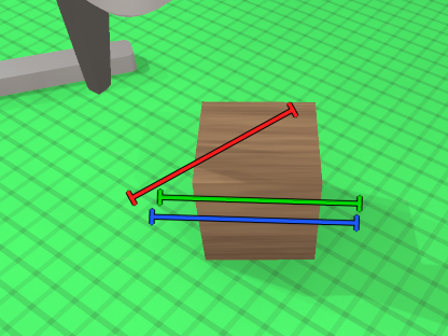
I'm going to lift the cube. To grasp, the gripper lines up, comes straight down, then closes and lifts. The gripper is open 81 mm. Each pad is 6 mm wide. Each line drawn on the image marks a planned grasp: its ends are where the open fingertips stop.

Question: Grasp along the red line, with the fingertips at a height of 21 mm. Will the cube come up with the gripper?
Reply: No
